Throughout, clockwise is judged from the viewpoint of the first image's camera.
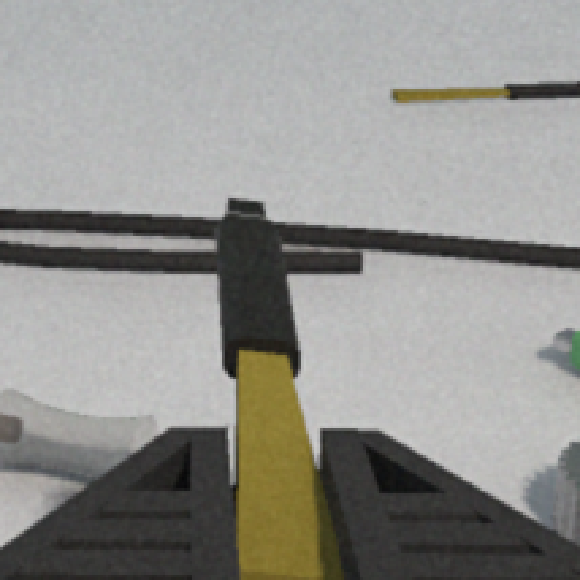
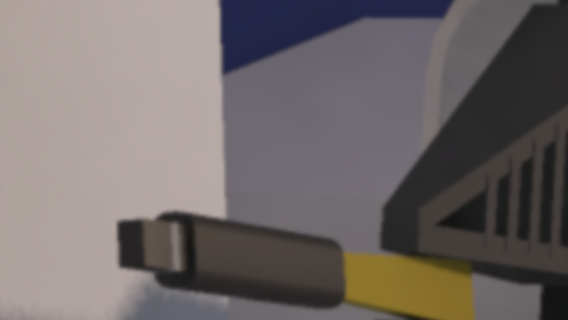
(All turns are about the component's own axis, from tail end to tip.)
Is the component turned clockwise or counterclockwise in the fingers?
clockwise
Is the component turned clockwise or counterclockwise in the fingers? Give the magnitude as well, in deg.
clockwise, 7°
